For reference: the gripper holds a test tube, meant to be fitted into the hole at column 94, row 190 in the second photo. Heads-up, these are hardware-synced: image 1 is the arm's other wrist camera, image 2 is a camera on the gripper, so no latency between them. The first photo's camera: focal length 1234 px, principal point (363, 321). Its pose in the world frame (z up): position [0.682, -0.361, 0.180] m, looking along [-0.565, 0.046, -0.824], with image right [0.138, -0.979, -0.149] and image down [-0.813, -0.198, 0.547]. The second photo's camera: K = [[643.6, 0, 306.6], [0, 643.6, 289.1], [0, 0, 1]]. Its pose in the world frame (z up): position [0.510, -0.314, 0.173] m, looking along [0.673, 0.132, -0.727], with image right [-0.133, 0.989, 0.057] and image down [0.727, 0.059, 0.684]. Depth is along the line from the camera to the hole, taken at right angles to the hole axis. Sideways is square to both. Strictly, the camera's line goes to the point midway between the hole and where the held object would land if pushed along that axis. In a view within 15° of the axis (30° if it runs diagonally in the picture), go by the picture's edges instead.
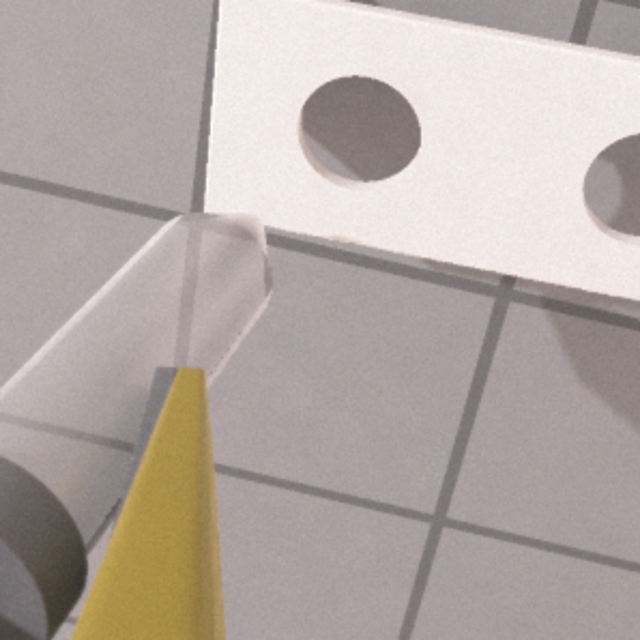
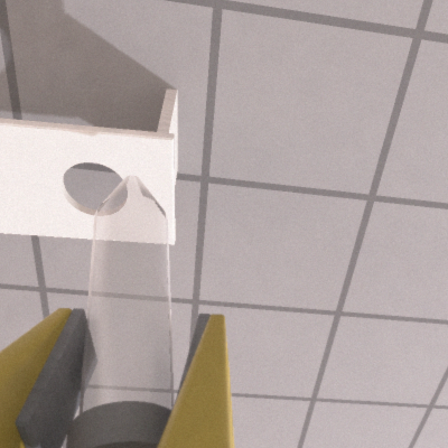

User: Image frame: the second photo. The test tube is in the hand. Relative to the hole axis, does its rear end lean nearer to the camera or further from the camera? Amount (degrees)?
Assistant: 2 degrees further
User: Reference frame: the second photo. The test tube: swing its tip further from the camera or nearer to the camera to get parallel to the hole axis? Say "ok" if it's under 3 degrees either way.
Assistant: ok
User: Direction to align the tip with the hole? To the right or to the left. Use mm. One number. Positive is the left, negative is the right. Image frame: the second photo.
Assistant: 7.9
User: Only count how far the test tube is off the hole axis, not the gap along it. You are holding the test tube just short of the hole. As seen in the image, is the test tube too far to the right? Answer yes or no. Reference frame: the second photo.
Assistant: Yes
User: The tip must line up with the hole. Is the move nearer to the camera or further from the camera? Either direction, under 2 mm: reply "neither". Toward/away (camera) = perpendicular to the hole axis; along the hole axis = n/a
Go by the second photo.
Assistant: further
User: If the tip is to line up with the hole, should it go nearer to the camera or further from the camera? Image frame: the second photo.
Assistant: further
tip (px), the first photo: (249, 226)
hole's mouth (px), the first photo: (359, 134)
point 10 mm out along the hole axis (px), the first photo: (346, 168)
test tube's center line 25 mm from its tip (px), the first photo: (175, 313)
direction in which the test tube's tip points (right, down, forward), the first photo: [0.25, -0.46, 0.85]
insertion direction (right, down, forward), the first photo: [0.15, -0.55, 0.82]
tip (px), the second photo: (132, 181)
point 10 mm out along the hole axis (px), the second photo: (87, 213)
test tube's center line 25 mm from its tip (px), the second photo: (130, 256)
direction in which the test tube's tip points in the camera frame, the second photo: [-0.16, -0.74, 0.65]
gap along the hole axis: 10.6 mm
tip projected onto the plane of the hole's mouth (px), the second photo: (138, 157)
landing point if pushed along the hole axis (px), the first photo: (266, 189)
